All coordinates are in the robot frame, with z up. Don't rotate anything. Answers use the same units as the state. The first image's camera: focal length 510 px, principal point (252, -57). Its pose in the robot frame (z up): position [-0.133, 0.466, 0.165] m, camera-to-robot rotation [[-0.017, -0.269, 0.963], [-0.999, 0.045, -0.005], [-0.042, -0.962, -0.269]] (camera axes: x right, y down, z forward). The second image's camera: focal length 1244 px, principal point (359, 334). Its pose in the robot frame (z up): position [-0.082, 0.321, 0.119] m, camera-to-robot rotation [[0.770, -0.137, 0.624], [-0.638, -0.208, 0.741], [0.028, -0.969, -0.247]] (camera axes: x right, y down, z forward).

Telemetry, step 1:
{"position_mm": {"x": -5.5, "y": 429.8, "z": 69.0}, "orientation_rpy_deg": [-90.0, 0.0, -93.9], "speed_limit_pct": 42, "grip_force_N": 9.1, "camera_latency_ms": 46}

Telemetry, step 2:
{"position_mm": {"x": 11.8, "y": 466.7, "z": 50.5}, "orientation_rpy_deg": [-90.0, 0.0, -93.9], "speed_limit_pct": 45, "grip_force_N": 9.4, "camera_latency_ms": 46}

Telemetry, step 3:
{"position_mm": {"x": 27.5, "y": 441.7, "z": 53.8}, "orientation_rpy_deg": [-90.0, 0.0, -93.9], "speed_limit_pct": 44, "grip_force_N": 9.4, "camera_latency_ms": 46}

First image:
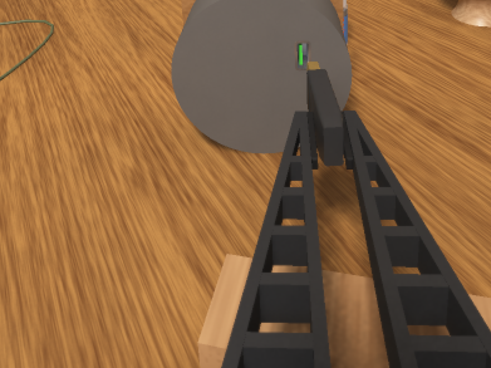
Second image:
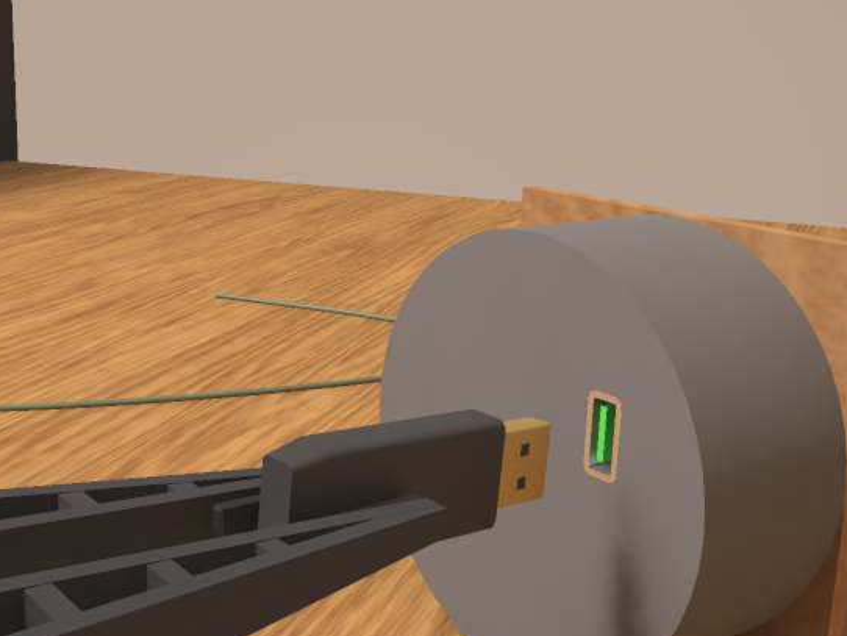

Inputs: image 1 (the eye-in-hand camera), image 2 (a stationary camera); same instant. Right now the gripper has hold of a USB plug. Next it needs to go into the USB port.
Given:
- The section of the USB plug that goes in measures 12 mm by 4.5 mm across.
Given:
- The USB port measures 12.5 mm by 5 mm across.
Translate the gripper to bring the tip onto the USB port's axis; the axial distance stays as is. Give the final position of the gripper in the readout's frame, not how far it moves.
{"x": 27.7, "y": 445.0, "z": 53.0}

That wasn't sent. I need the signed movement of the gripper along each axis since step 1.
{"x": 33.0, "y": 11.9, "z": -15.2}

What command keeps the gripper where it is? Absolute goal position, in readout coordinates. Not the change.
{"x": 27.5, "y": 441.7, "z": 53.8}

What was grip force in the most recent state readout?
9.4 N
